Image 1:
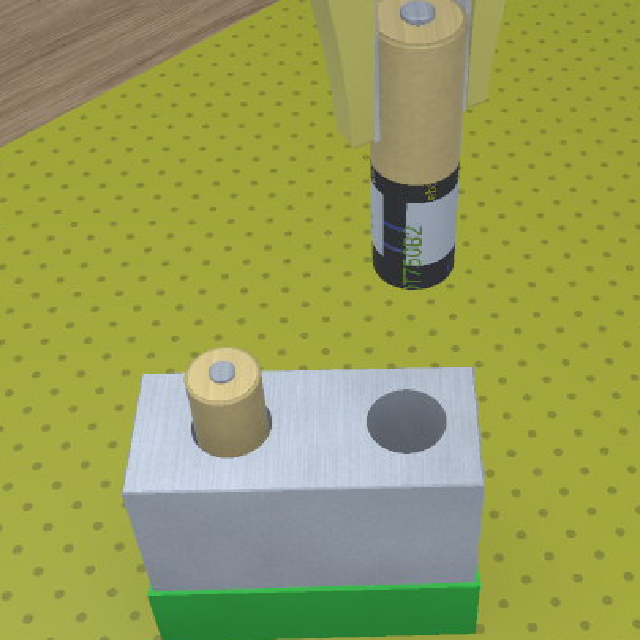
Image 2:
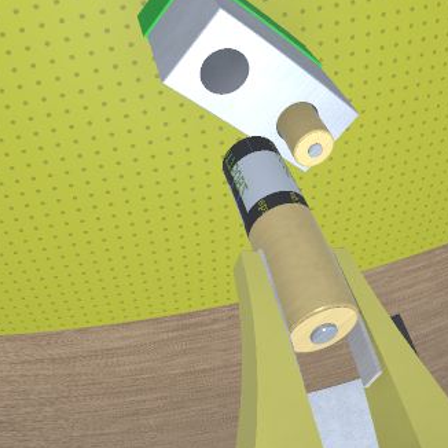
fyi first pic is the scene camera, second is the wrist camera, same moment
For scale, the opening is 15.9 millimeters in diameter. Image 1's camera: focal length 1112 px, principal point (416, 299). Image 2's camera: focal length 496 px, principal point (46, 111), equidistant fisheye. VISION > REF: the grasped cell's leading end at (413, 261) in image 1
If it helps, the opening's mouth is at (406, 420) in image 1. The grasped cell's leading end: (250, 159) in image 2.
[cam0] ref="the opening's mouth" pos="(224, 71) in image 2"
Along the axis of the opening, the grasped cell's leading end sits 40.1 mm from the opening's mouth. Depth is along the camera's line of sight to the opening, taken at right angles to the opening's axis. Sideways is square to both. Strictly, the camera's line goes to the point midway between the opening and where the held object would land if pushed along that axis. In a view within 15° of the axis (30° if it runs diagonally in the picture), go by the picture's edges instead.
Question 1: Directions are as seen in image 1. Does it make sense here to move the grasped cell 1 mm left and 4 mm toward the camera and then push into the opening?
Yes. It's already straight, so go ahead.
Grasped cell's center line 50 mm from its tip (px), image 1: (417, 16)
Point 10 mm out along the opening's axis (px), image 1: (406, 389)
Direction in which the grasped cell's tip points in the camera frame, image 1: [-0.01, 0.67, 0.74]
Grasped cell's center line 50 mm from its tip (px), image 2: (322, 330)
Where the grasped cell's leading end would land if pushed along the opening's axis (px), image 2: (213, 80)
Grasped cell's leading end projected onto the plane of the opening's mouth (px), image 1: (411, 403)
